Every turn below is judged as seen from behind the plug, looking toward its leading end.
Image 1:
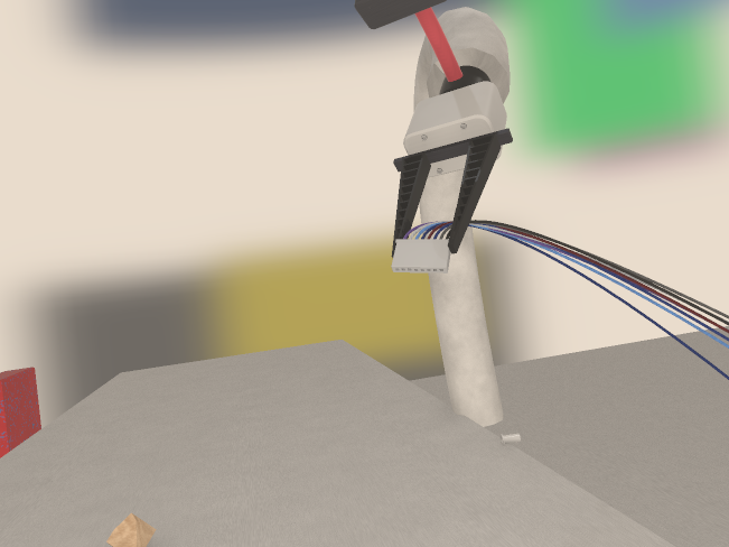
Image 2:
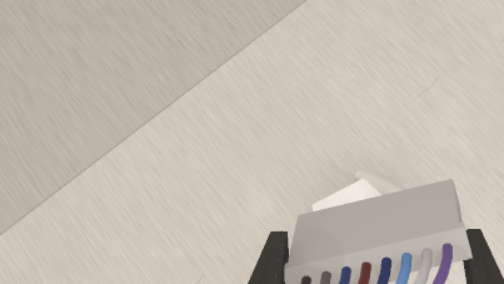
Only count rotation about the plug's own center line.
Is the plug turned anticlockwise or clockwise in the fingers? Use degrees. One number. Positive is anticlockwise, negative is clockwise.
14.4

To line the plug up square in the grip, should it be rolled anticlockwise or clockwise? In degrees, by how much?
14.4° clockwise

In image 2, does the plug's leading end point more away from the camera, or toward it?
away
